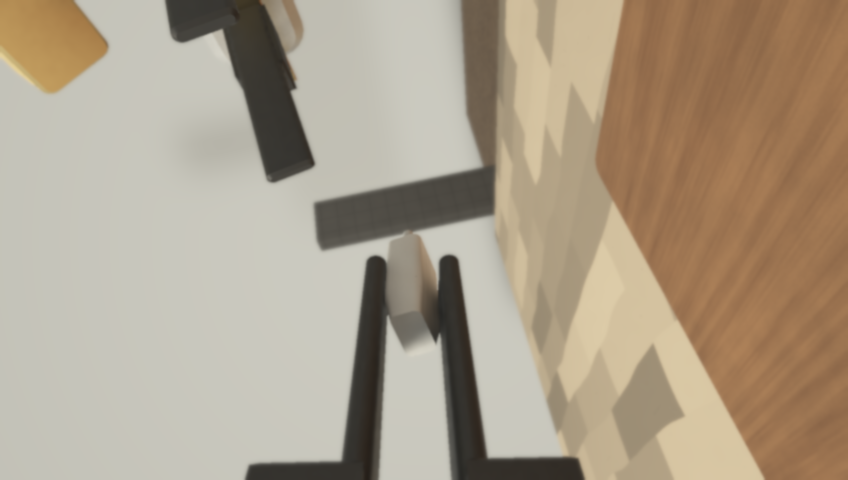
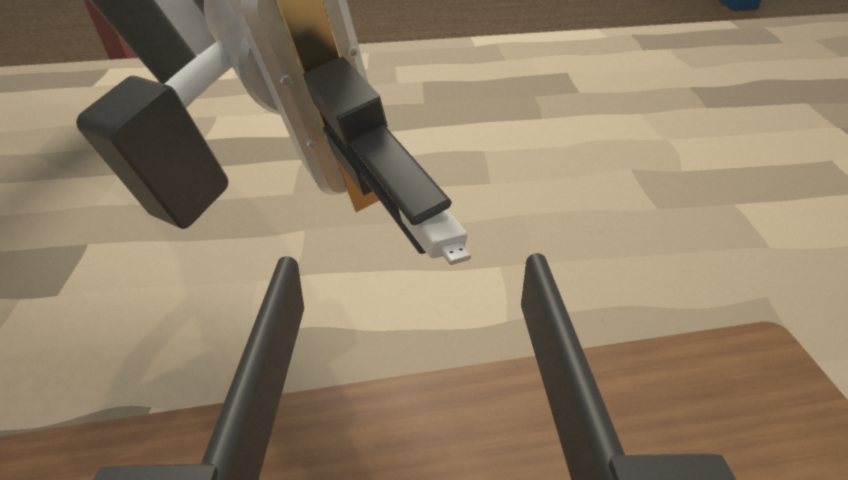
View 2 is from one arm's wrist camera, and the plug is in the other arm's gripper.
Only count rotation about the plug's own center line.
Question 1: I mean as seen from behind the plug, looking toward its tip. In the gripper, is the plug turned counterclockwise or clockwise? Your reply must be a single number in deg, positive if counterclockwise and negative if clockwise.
19.6

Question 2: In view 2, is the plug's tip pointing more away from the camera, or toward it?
toward
